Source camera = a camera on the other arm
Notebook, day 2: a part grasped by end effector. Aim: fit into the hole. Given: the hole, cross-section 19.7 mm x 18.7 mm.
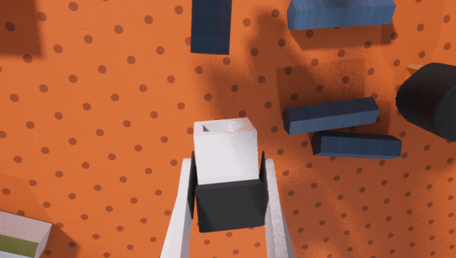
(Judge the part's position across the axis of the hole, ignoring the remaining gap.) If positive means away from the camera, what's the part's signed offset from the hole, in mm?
+24 mm

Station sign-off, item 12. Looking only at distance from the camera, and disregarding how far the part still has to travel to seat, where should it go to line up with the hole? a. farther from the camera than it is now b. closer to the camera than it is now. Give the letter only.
b

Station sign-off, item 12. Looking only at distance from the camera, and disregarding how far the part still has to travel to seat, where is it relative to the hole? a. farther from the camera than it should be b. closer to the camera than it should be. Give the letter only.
a

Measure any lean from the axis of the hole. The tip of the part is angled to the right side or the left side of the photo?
It is angled to the left side.

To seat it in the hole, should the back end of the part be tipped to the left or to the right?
left

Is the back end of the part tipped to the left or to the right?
right

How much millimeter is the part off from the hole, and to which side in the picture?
4 mm to the left

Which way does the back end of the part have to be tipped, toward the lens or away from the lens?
Toward the lens

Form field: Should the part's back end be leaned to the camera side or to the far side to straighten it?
The back end should be leaned 3° to the camera side.

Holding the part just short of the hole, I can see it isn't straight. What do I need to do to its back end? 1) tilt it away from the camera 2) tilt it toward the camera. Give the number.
2
